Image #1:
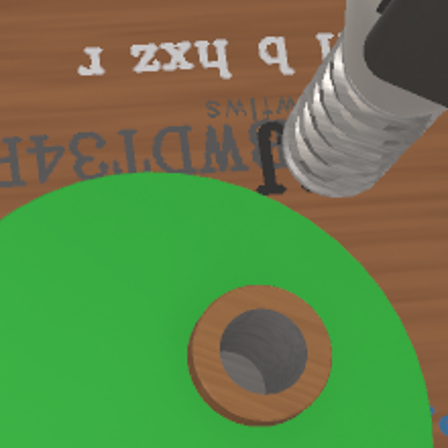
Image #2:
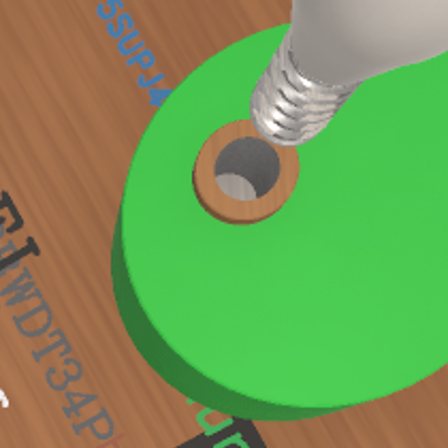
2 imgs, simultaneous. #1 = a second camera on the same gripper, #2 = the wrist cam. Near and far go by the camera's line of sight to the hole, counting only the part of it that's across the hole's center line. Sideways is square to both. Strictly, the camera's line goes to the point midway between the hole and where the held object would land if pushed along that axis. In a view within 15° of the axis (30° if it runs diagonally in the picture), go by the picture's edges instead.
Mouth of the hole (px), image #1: (263, 351)
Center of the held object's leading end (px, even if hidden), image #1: (335, 144)
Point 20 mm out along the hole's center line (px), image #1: (320, 292)
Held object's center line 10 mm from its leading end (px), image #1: (376, 92)
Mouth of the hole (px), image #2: (247, 168)
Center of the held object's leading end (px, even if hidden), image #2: (287, 108)
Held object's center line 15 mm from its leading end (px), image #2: (332, 47)
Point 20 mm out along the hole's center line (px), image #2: (277, 117)
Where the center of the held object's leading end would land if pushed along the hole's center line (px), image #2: (224, 213)
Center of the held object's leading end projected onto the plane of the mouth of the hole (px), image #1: (218, 300)
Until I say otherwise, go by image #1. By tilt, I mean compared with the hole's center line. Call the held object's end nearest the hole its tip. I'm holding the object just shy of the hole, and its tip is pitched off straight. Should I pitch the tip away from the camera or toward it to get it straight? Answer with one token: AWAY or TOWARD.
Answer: TOWARD
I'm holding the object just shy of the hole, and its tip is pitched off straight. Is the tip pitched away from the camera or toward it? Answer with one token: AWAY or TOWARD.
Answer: AWAY
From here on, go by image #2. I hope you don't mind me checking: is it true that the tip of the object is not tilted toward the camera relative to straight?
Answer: No
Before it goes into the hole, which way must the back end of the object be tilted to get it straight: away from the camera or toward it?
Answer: The back end must be tilted 3° toward the camera.
